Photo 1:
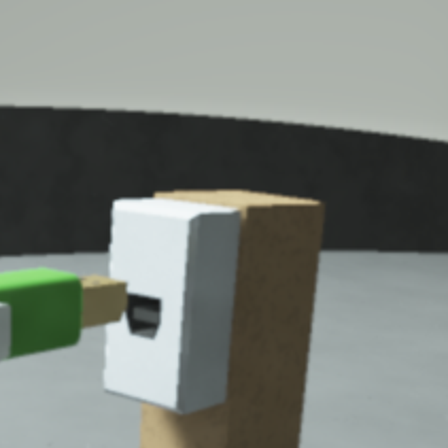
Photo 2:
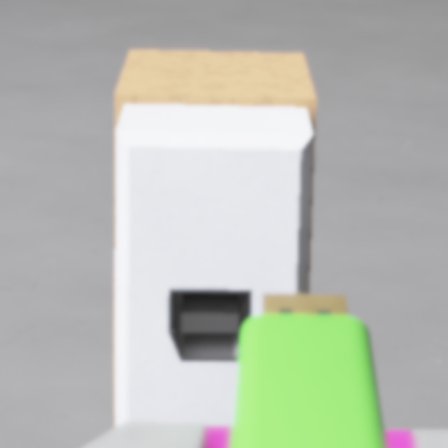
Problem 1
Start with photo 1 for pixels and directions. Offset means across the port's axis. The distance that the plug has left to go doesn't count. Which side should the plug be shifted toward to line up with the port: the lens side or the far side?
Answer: the far side
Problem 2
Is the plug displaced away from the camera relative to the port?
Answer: No
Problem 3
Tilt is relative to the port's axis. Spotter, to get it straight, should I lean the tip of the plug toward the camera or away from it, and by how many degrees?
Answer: Away from the camera, 2°
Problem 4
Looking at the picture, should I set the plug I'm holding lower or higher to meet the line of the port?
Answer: lower
